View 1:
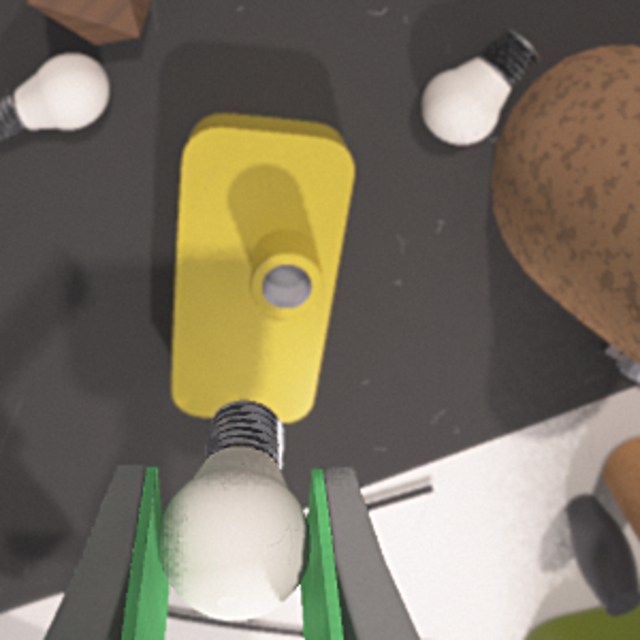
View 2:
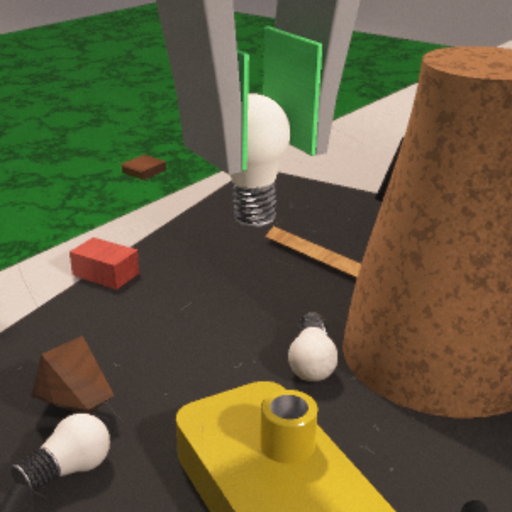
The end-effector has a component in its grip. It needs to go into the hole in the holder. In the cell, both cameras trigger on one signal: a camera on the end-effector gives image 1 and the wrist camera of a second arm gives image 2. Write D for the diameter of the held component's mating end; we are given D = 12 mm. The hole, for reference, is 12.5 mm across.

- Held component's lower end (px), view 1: (246, 428)
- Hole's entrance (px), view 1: (287, 286)
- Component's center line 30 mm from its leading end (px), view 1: (231, 572)
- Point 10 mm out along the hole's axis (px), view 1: (288, 305)
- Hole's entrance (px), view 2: (289, 406)
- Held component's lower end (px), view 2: (255, 218)
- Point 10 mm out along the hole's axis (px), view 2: (290, 382)
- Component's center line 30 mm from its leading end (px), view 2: (251, 115)
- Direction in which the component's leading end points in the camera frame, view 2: [0.05, 0.85, 0.53]
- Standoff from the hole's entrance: 67.1 mm
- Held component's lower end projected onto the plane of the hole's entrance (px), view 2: (252, 403)
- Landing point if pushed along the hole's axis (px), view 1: (250, 258)
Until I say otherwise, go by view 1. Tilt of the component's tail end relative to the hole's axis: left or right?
Left
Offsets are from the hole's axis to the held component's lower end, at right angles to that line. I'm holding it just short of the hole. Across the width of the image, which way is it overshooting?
To the left.
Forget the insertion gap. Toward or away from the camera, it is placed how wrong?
Too much toward the camera
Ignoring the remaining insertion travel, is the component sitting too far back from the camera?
No.
